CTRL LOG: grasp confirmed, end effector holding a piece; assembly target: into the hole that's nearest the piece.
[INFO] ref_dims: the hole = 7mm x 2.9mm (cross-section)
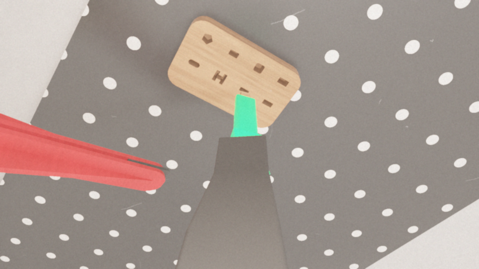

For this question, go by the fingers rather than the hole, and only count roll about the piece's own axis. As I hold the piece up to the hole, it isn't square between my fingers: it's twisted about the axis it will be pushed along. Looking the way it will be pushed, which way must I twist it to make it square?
Counterclockwise
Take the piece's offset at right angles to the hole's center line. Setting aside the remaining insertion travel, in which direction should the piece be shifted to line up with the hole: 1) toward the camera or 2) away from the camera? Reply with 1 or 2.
2
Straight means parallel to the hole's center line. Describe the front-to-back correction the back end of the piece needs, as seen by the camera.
Leaning away from the camera
